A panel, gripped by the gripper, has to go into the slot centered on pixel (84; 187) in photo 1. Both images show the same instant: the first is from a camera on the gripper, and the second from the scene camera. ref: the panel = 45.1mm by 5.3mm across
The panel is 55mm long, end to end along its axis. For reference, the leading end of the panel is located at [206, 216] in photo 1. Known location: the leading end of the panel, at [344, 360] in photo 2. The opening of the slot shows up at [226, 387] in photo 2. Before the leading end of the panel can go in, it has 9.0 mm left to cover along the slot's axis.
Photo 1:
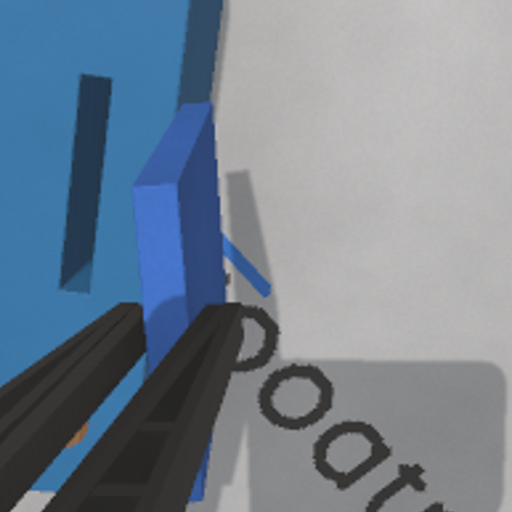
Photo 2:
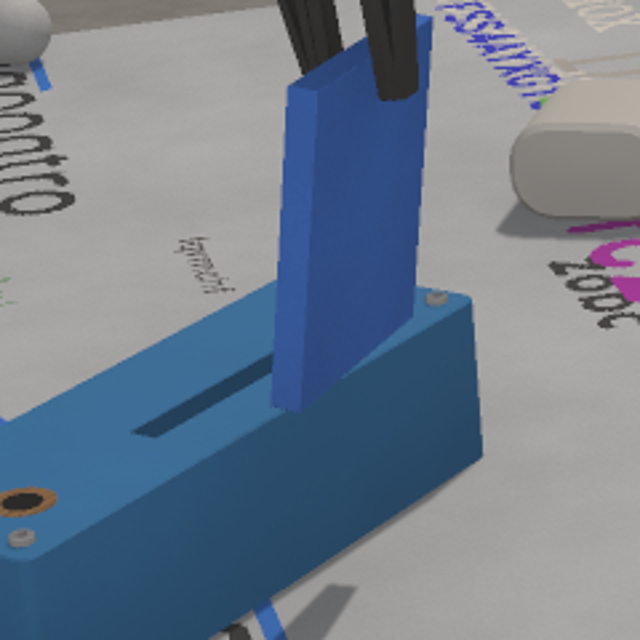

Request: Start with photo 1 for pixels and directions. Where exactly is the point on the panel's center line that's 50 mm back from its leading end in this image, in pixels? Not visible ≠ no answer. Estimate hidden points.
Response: [173, 333]
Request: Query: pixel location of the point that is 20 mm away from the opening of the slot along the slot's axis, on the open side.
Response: [41, 221]
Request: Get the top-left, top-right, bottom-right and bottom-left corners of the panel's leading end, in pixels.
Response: [182, 103], [212, 102], [228, 322], [200, 326]
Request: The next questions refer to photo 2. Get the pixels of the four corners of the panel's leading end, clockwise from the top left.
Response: [270, 406], [385, 310], [413, 317], [300, 414]
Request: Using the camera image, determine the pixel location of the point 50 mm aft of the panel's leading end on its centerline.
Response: [361, 79]
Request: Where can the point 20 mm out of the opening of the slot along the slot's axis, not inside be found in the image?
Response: [215, 278]
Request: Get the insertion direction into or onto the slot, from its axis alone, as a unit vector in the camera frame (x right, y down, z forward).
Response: [0.08, 0.96, 0.28]
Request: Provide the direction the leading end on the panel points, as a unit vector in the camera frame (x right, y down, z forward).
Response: [-0.05, 0.94, 0.34]
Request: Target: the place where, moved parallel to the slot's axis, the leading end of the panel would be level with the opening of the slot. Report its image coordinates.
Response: [348, 410]
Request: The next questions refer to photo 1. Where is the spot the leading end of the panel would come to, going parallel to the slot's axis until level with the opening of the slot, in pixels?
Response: [217, 201]
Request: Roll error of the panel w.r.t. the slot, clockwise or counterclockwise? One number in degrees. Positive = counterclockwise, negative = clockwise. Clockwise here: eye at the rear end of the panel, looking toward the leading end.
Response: 11
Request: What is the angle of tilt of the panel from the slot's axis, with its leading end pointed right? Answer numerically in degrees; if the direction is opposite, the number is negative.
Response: -8
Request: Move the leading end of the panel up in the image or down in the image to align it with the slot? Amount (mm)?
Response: up, 4 mm
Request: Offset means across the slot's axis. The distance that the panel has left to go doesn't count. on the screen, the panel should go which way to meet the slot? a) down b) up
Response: b
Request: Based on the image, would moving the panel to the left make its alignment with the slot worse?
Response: No
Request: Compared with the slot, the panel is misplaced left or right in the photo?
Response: Right
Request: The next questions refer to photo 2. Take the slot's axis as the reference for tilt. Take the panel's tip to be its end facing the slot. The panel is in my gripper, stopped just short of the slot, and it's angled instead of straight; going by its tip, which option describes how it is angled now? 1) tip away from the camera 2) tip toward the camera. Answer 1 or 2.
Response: 1
